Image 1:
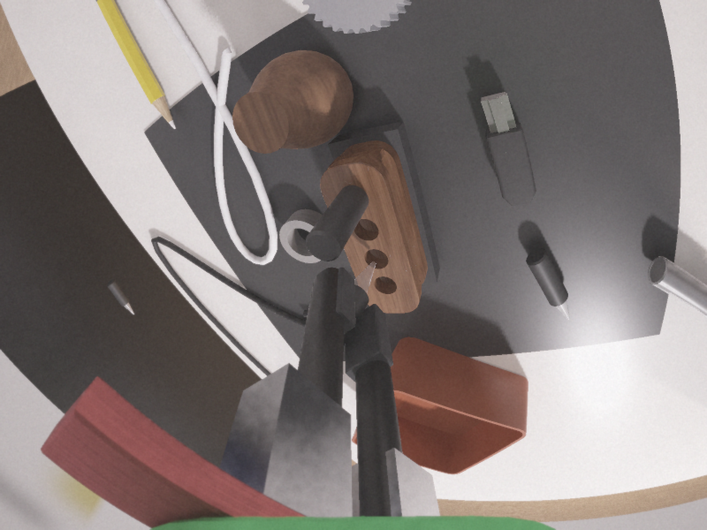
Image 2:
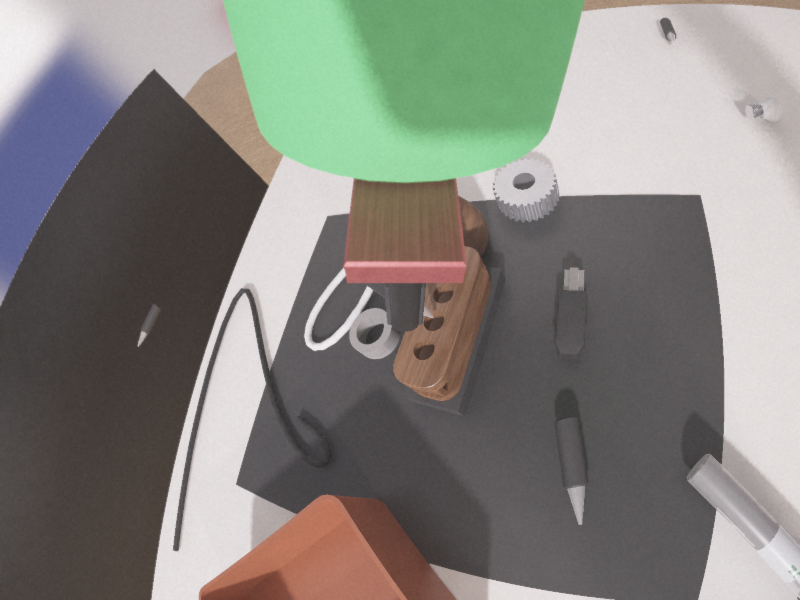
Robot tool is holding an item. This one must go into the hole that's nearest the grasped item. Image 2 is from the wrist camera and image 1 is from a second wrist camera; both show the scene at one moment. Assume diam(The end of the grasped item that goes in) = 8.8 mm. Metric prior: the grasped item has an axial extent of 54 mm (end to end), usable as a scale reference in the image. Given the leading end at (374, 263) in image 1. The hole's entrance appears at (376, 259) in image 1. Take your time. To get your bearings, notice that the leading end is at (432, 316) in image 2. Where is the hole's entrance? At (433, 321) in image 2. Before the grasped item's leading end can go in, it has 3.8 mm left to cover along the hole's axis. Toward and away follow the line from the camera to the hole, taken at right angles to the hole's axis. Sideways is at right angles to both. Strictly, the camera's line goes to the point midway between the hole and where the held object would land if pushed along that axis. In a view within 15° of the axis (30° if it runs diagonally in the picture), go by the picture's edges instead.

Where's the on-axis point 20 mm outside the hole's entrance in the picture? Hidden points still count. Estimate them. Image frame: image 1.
(363, 288)
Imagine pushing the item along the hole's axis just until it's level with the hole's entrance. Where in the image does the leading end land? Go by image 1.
(376, 257)
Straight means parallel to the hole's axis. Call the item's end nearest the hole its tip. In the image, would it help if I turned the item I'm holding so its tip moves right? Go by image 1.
No
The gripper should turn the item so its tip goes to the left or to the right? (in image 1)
So the tip goes to the left.
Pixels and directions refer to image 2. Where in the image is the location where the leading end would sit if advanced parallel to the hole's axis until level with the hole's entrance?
(434, 319)
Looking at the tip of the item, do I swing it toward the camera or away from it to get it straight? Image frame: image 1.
Away
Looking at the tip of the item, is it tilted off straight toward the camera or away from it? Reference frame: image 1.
Toward
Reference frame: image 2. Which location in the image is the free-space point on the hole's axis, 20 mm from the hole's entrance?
(418, 303)
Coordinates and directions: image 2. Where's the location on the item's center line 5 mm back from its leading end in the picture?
(427, 312)
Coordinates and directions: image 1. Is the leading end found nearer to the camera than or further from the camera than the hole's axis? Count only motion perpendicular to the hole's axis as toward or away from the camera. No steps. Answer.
Nearer
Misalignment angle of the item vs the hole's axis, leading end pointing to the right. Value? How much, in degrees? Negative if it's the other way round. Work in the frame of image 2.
7.7
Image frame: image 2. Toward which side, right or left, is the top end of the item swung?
left
